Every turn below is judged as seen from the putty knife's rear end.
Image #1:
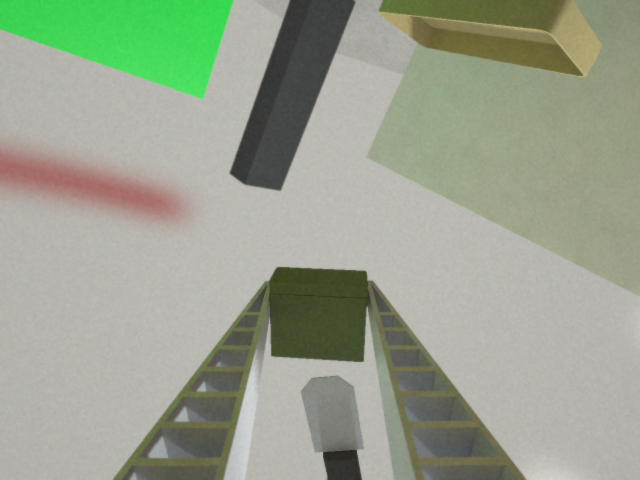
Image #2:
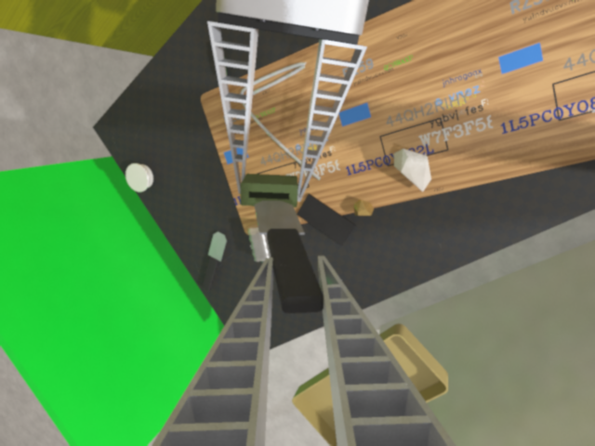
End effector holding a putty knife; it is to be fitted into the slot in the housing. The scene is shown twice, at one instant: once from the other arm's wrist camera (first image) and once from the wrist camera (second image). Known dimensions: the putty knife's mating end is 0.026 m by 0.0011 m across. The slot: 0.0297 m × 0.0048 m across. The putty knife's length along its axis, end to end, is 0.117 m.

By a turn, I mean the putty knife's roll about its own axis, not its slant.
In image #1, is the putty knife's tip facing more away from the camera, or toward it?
Toward
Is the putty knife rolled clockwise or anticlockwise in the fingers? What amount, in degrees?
6° clockwise
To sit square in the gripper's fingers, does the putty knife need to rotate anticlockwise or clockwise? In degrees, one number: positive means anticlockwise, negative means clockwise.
6
